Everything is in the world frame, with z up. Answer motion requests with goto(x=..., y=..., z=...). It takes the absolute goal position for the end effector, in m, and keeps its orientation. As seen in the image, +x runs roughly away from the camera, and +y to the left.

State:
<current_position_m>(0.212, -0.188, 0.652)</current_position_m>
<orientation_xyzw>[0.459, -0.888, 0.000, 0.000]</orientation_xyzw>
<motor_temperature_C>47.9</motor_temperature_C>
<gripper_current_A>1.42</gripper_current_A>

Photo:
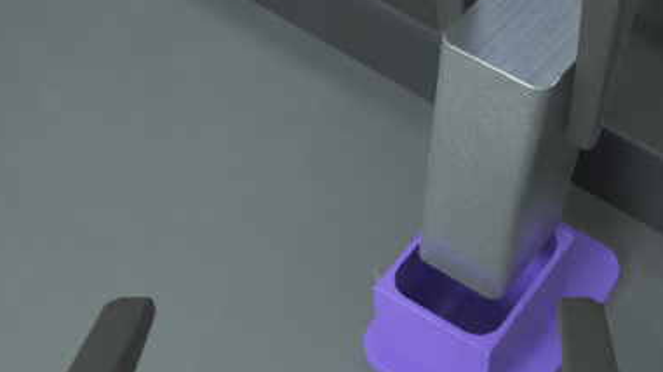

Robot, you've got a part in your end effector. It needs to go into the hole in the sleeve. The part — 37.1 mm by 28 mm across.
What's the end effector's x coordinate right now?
0.212
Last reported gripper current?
1.42 A
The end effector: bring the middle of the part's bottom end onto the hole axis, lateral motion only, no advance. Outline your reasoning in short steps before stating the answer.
Now at (0.212, -0.188, 0.652)
Move by (-0.006, 0.004, 0.000)
x: 0.212 - 0.006 = 0.206
y: -0.188 + 0.004 = -0.184
z: 0.652 + 0.000 = 0.652
Answer: goto(x=0.206, y=-0.184, z=0.652)
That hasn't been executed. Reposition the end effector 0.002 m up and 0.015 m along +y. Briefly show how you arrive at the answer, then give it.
Now at (0.212, -0.188, 0.652)
Move by (0.000, 0.015, 0.002)
x: 0.212 + 0.000 = 0.212
y: -0.188 + 0.015 = -0.173
z: 0.652 + 0.002 = 0.654
Answer: goto(x=0.212, y=-0.173, z=0.654)
